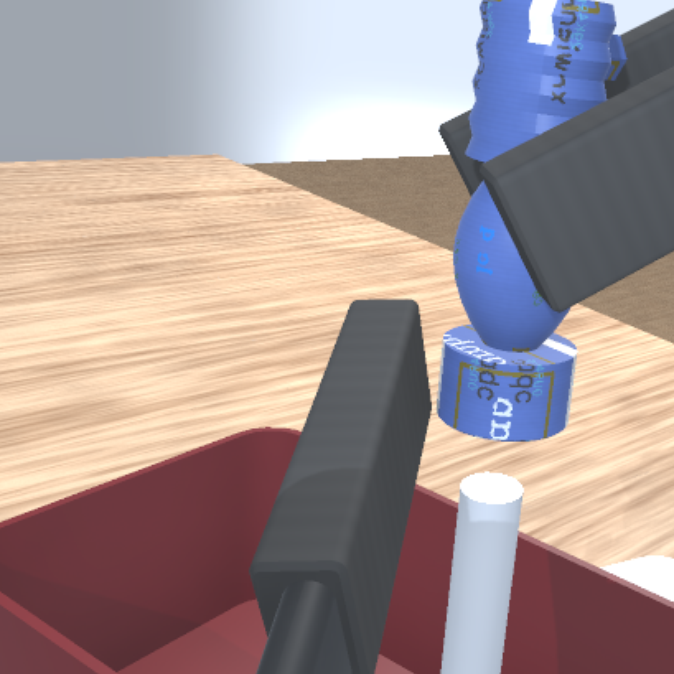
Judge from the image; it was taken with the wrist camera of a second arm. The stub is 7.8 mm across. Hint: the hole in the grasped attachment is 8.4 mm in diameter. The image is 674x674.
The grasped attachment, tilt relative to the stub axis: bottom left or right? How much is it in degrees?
0 degrees
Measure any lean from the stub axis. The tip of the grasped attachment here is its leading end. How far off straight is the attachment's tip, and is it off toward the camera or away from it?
3°, toward the camera
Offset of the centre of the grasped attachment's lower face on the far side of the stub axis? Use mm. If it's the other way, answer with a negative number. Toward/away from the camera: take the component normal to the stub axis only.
-6.8
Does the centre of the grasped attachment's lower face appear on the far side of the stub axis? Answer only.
no
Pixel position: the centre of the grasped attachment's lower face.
(502, 416)
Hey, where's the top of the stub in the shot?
(492, 487)
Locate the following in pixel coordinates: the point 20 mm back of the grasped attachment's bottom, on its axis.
(521, 245)
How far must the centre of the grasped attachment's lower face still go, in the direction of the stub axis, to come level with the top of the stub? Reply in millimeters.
12.9 mm
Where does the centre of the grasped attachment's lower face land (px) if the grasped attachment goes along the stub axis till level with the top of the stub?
(490, 516)
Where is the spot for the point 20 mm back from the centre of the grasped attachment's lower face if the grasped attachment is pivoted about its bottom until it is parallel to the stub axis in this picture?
(522, 247)
